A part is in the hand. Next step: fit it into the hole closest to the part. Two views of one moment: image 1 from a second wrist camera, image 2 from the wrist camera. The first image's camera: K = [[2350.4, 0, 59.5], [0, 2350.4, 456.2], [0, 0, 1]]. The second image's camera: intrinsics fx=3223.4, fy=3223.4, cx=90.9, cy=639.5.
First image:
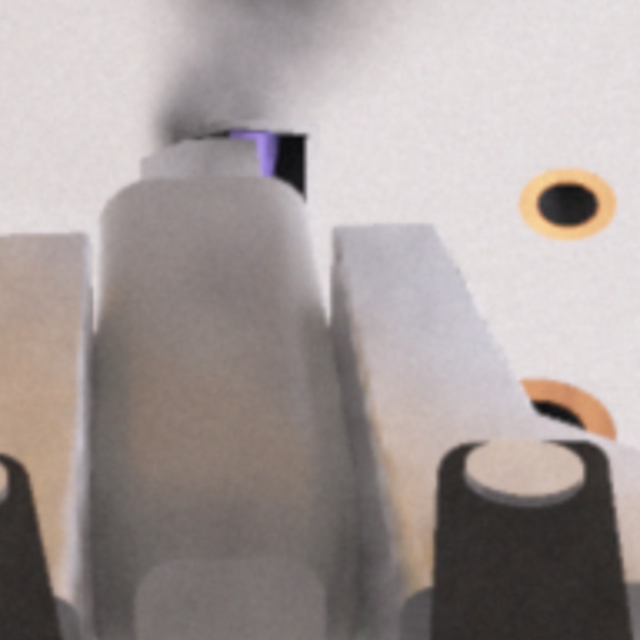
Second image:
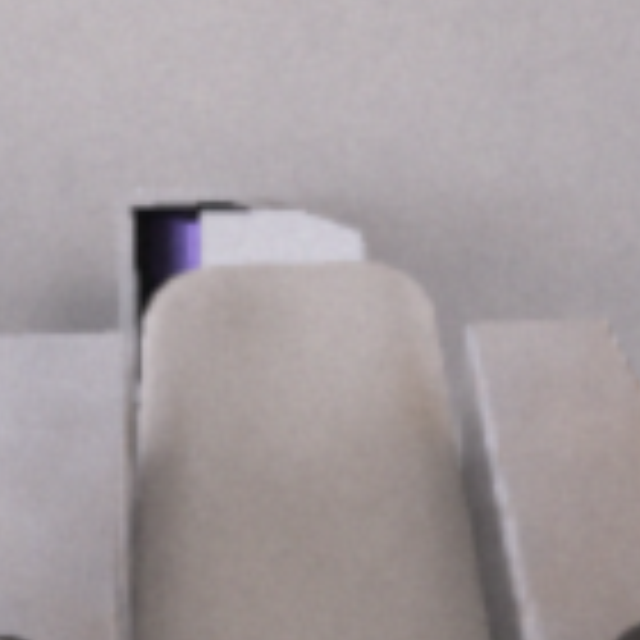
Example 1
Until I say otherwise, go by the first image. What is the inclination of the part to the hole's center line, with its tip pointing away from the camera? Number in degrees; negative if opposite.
20
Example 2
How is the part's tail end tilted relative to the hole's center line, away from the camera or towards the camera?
Towards
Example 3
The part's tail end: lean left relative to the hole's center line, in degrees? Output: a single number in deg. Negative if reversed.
-7
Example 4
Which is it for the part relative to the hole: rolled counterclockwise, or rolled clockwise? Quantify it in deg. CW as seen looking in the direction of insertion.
Counterclockwise, 1 deg
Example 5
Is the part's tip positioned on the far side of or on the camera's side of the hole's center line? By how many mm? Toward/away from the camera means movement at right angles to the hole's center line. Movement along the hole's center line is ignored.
Far side, 1 mm
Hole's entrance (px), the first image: (246, 179)
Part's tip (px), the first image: (198, 197)
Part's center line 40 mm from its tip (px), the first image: (221, 516)
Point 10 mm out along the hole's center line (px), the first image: (224, 286)
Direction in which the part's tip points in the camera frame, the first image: [0.02, -0.48, 0.87]
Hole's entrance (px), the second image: (215, 291)
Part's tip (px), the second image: (281, 289)
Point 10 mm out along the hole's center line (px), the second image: (256, 307)
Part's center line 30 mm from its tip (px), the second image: (303, 595)
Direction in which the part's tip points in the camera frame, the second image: [0.02, -0.48, 0.87]
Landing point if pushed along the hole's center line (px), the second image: (273, 286)
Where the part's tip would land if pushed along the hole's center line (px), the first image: (203, 177)
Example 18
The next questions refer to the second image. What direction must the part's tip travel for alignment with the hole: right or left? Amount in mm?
Left, 3 mm
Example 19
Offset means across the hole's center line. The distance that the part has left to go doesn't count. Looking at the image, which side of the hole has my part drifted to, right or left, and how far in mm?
Right, 3 mm
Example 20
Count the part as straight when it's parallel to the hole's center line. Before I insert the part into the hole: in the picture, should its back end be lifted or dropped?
Lifted
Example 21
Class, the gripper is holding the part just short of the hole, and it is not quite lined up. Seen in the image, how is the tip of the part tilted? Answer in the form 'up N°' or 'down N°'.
up 19°
